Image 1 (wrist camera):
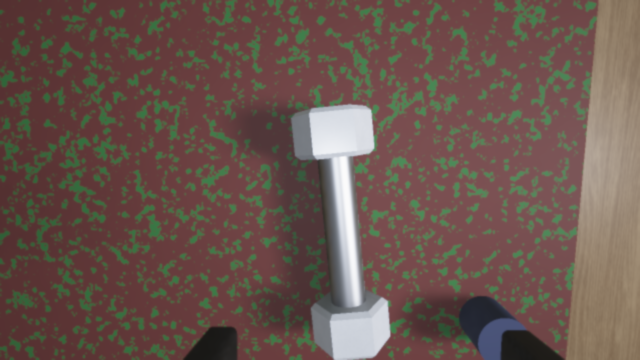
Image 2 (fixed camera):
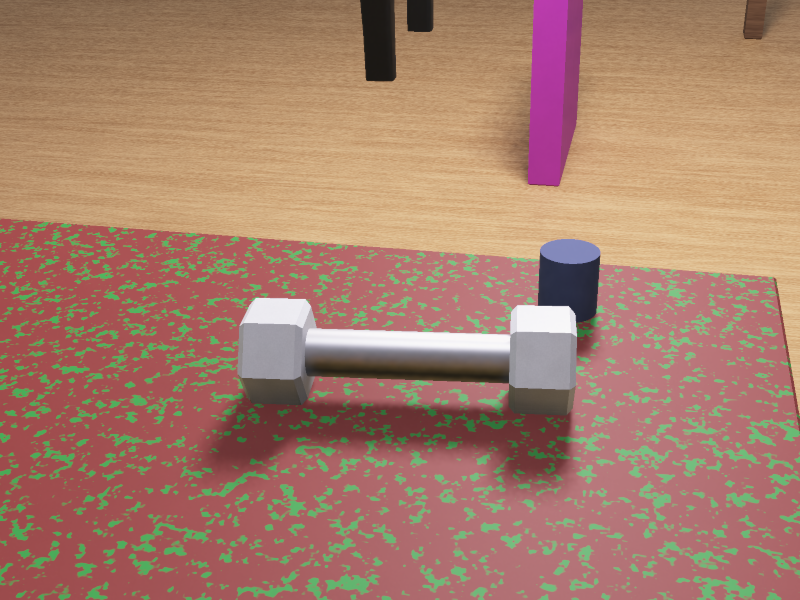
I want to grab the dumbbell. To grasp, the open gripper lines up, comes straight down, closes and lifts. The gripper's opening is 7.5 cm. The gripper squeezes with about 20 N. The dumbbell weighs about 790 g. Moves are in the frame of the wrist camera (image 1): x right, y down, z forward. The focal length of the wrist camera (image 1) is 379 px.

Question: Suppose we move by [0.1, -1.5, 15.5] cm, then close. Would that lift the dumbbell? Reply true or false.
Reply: true
